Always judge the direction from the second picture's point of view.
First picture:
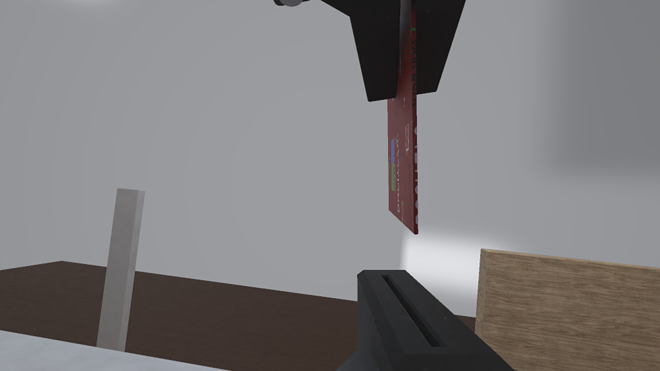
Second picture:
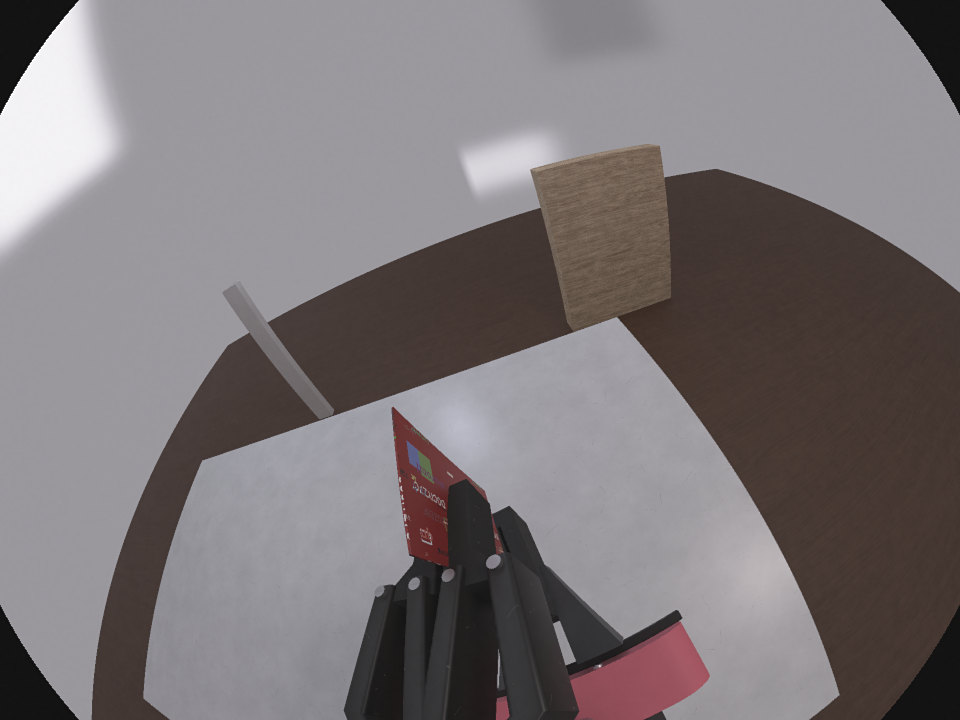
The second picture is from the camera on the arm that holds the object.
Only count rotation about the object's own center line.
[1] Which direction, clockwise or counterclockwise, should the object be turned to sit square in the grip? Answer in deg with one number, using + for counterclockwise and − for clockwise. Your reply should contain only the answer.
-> -2.8
